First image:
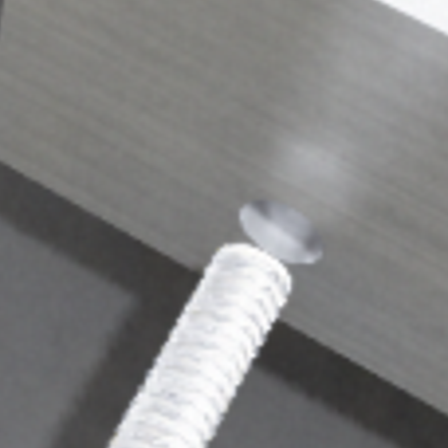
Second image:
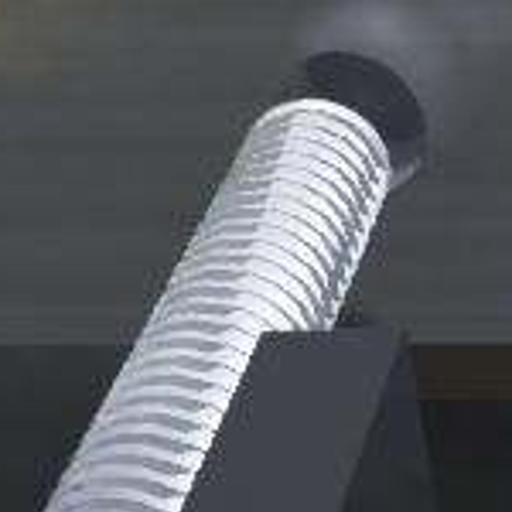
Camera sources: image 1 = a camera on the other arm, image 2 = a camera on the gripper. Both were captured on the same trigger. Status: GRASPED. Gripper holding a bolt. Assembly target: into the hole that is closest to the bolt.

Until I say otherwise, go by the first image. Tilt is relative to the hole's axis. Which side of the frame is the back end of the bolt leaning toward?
Right

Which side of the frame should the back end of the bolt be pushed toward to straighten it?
Left

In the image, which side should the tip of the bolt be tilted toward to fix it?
Right
